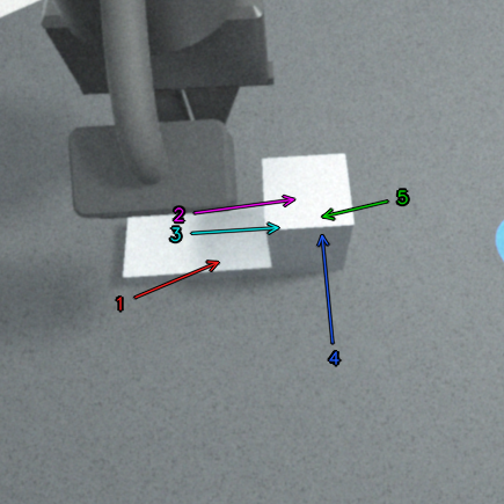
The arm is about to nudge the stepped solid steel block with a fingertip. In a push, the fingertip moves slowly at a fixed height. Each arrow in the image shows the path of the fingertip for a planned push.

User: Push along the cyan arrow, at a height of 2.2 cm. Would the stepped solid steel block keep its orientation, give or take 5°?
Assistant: Yes

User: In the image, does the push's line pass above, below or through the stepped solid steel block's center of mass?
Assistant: Through it

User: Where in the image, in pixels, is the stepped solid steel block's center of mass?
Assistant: (274, 226)

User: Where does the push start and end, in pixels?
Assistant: From (191, 233) to (277, 227)
